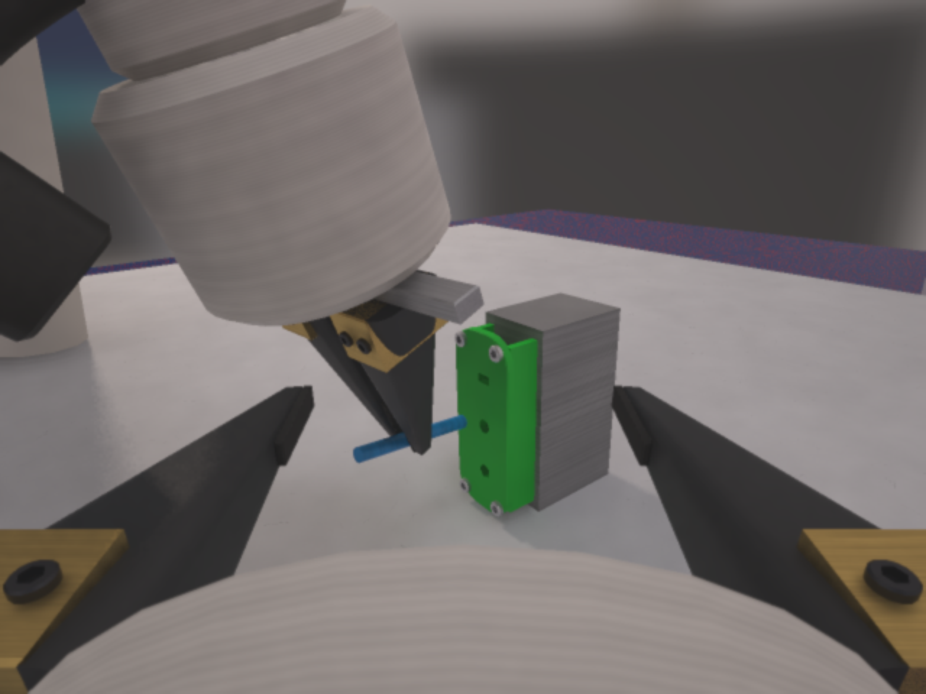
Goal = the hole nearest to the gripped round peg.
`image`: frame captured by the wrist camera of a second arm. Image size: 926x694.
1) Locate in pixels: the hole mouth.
[484, 426]

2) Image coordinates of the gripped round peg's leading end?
[461, 421]

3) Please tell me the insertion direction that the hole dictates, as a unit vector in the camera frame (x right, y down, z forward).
[0.80, -0.23, 0.56]

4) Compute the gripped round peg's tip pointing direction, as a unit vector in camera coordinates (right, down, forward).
[0.69, -0.13, 0.71]

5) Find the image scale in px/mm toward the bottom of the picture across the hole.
2.5

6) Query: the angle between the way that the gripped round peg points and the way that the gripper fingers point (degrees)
62

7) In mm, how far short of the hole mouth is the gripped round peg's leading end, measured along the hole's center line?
8.0 mm

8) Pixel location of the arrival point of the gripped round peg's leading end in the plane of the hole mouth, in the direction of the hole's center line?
[477, 415]

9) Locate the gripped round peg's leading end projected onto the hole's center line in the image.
[468, 432]

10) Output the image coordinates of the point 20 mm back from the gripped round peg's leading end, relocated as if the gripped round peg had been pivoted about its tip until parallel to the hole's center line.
[419, 437]

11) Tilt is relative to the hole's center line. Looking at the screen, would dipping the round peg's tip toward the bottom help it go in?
No

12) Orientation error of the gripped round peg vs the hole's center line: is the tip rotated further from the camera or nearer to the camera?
Further

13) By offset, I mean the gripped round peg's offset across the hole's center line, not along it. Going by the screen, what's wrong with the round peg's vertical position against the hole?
It's high

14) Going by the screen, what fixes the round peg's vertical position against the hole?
Bring it lower
